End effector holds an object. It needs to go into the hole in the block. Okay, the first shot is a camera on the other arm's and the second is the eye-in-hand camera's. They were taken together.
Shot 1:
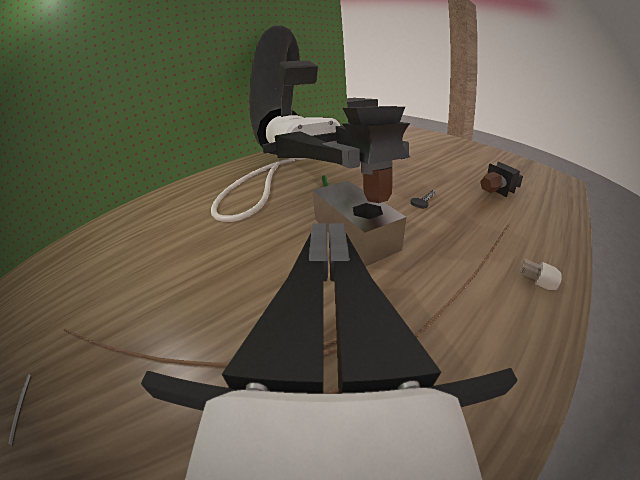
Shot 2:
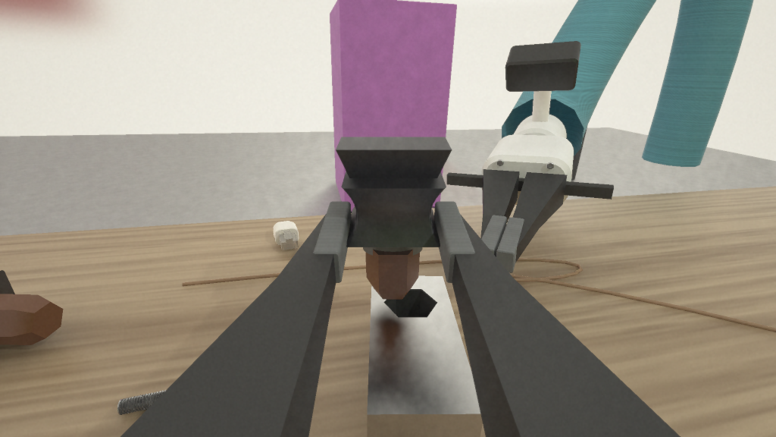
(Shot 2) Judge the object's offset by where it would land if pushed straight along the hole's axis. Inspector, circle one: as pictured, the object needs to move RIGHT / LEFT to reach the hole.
Right

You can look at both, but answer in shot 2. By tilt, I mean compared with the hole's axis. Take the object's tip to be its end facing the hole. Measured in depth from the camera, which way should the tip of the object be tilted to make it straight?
Toward the camera

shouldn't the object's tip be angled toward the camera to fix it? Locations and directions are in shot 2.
yes
